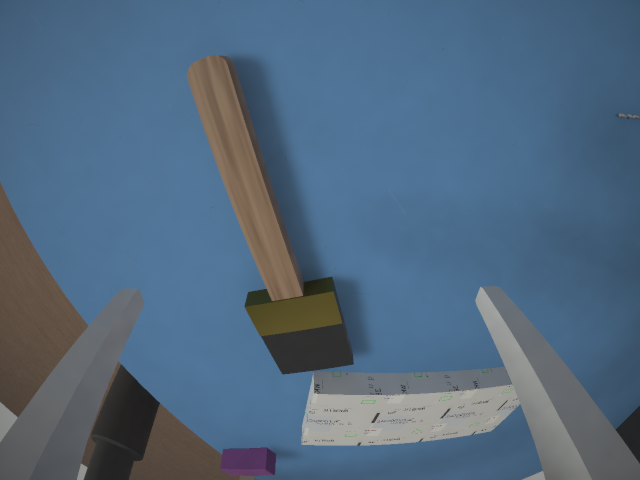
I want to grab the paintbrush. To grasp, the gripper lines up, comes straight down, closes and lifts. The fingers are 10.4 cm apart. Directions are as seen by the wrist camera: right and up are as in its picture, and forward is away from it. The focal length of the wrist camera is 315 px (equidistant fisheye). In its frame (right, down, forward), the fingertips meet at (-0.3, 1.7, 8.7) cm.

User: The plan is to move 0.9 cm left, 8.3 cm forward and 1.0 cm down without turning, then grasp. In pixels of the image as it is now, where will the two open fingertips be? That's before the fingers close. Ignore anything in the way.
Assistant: (207, 287) and (391, 287)

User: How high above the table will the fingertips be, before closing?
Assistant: 1.0 cm

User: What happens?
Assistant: It's held firmly, and lifts cleanly.

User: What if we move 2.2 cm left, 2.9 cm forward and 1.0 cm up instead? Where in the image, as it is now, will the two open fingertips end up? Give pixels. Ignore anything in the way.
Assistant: (133, 257) and (390, 257)

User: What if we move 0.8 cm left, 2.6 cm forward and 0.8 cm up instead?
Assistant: (159, 262) and (428, 261)

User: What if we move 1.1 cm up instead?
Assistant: (140, 259) and (479, 257)

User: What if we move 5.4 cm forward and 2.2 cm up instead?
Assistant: (201, 229) and (423, 227)
